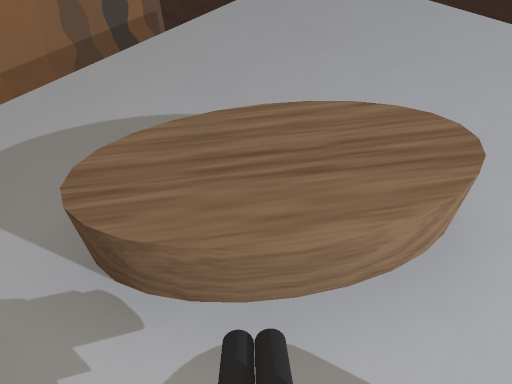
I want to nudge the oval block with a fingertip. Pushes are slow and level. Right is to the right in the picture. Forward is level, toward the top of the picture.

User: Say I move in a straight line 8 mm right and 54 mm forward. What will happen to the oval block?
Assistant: It slides along with almost no turn.
